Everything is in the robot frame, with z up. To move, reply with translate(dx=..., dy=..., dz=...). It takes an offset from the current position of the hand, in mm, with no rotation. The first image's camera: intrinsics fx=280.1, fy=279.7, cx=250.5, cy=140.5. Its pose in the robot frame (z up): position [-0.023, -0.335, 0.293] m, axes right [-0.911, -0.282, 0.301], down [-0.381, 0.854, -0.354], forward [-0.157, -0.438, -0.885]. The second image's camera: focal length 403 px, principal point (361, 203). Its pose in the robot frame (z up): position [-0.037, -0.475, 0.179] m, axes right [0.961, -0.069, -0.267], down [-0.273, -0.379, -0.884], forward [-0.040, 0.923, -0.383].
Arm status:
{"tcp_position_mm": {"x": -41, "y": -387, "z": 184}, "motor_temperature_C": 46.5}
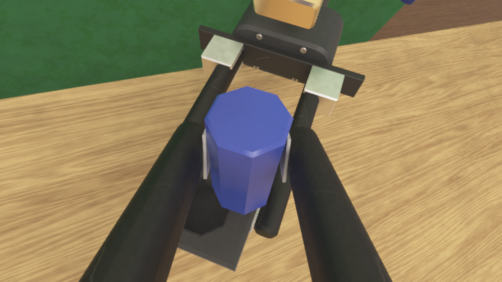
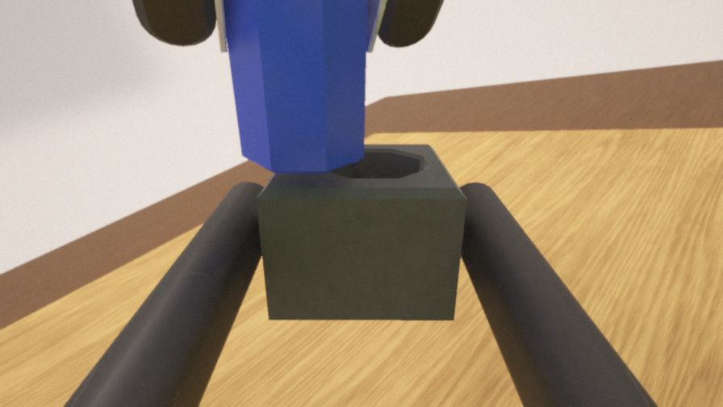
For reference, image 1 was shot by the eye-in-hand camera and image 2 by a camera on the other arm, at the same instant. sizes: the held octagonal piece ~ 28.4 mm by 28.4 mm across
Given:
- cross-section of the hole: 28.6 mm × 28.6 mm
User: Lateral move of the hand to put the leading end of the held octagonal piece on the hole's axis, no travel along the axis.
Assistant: translate(dx=17, dy=13, dz=-5)
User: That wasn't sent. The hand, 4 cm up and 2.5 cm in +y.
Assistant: translate(dx=0, dy=25, dz=40)
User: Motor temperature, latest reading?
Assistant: 46.5 C
